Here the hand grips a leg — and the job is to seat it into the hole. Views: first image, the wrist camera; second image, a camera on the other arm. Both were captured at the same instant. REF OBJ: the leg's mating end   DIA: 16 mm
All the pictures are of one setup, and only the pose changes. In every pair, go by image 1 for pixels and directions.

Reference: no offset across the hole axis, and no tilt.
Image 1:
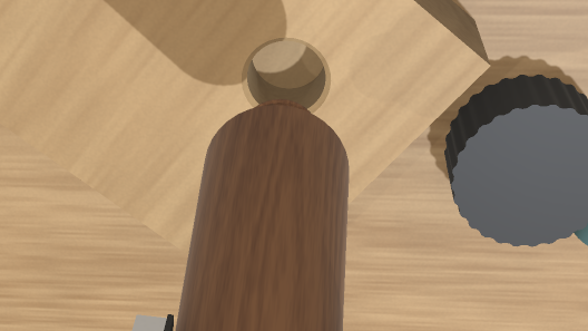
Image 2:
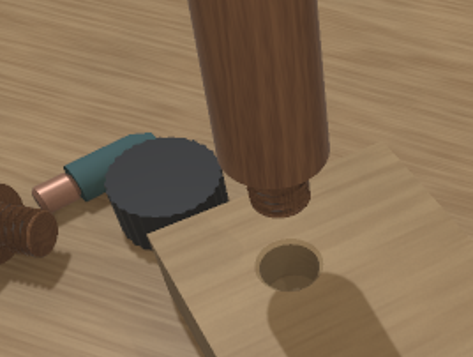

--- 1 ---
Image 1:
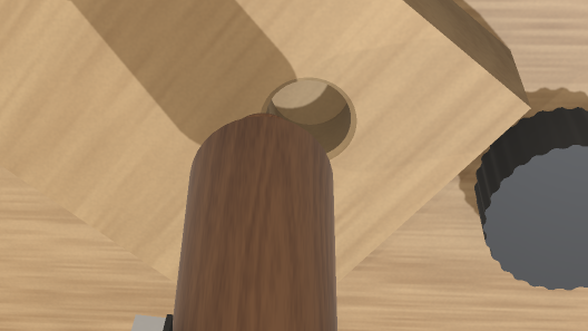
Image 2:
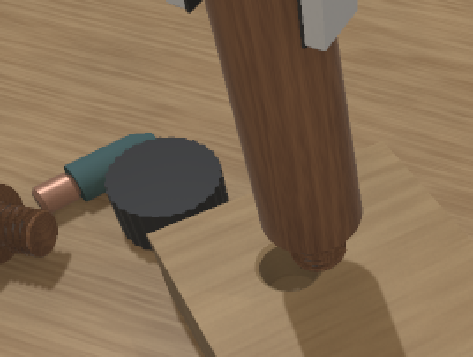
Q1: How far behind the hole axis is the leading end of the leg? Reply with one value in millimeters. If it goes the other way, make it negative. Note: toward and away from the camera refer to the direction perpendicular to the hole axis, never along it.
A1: 2.7

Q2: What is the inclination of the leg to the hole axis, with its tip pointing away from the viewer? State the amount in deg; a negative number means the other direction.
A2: 4

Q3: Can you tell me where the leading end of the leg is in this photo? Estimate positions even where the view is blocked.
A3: (262,148)

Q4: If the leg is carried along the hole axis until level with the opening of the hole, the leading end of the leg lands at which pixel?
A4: (265,130)

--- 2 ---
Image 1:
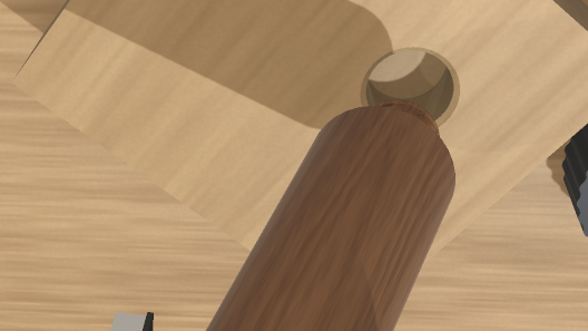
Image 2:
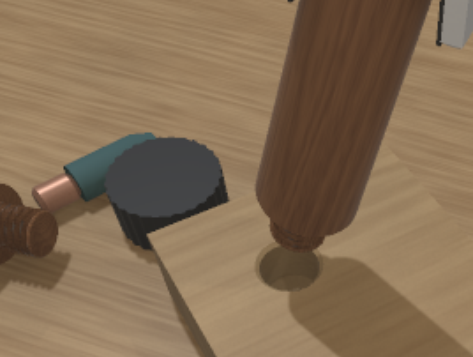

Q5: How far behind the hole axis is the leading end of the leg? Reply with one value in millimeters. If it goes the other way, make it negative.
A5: 2.4

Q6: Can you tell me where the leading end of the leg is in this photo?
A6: (400,135)

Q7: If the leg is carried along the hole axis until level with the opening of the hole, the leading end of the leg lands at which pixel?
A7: (396,106)

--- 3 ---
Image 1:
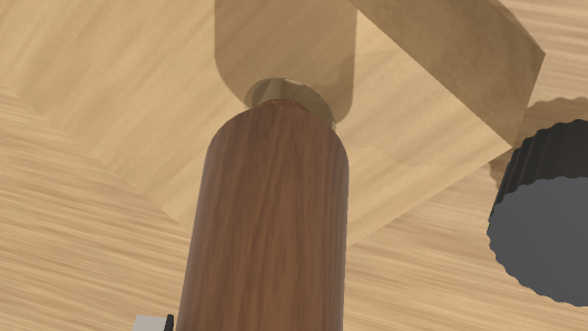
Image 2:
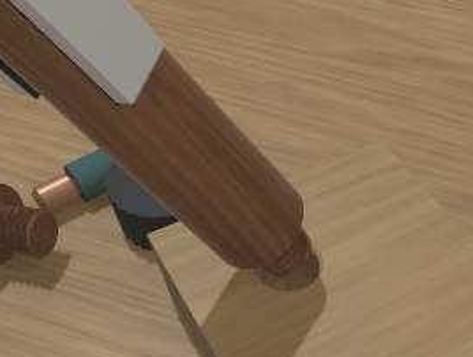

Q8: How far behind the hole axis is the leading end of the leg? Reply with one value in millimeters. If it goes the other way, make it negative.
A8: 0.2

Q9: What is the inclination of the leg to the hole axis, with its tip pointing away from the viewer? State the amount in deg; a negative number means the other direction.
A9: 23

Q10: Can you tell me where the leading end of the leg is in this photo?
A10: (280,133)

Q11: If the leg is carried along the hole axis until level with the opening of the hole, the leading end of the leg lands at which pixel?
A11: (289,118)

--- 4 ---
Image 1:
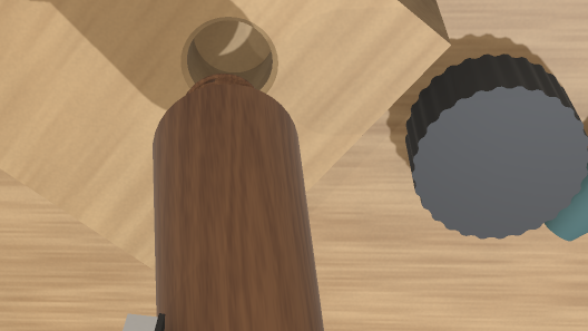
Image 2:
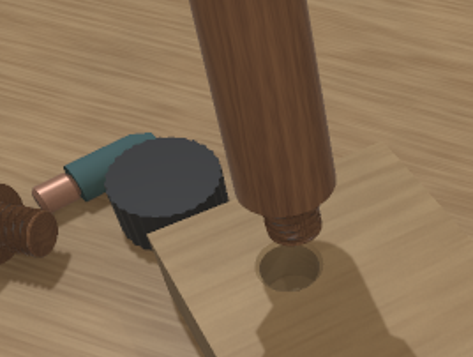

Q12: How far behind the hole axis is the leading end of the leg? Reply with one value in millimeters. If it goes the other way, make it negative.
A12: 4.6

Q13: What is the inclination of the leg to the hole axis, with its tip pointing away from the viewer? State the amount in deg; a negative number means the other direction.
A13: -2

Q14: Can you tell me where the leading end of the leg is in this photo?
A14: (222,107)

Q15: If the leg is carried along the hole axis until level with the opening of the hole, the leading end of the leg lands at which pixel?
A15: (226,84)

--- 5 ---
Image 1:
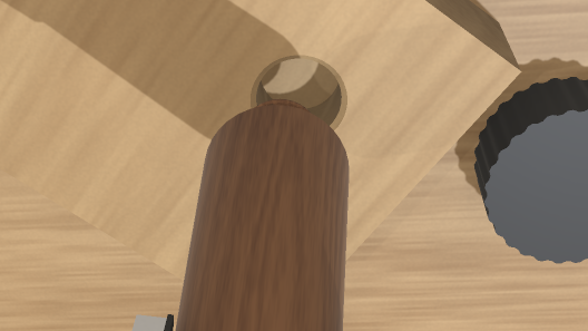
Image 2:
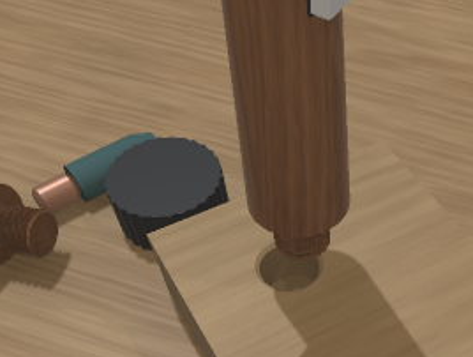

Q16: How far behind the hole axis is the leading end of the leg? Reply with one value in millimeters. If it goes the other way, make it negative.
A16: 3.3

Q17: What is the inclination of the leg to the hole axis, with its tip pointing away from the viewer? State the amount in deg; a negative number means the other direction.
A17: -1

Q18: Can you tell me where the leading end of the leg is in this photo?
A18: (280,133)

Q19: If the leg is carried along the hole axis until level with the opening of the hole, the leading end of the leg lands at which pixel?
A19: (281,115)
